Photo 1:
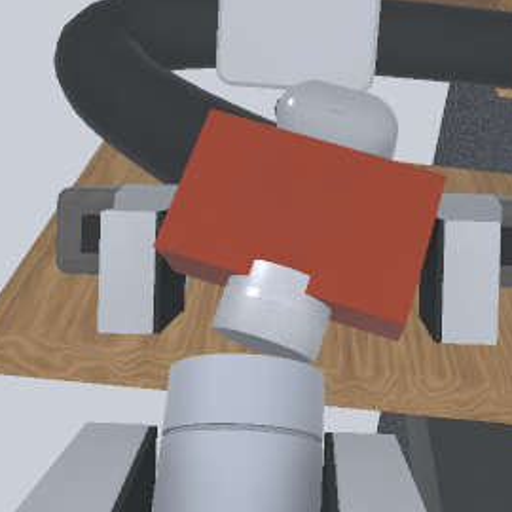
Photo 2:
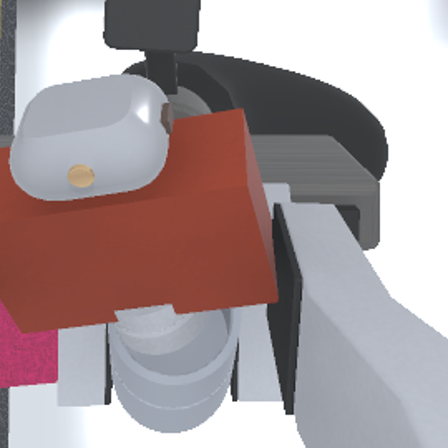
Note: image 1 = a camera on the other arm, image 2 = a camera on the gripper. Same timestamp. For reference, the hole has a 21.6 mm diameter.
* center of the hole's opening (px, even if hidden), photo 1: (247, 374)
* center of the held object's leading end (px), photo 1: (262, 345)
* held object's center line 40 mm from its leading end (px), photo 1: (332, 143)
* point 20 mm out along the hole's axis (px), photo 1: (256, 262)
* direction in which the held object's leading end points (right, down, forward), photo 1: [-0.30, 0.88, -0.36]
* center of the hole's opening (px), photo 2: (174, 311)
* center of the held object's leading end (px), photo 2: (164, 305)
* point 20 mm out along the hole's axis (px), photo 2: (177, 255)
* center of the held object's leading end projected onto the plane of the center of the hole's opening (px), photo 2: (163, 319)
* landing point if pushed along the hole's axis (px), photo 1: (260, 377)

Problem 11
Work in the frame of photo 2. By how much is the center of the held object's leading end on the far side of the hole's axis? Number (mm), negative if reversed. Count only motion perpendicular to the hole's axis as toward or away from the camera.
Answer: -1.6

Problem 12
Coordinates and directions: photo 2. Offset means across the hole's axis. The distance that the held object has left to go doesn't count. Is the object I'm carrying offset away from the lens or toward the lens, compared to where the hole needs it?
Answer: It's offset toward the lens.

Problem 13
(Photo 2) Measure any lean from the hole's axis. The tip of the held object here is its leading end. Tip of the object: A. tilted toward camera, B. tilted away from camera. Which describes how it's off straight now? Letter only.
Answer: A

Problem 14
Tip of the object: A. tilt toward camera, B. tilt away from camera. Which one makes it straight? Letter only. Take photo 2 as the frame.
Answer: B

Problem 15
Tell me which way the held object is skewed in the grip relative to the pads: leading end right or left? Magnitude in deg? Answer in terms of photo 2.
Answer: right, 16°

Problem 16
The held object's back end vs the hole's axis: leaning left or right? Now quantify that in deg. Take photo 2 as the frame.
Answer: left, 16°

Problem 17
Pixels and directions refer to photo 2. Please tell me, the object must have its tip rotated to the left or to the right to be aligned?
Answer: To the left.

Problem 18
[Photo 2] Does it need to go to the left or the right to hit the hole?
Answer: right

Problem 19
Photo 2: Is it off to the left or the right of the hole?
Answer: left
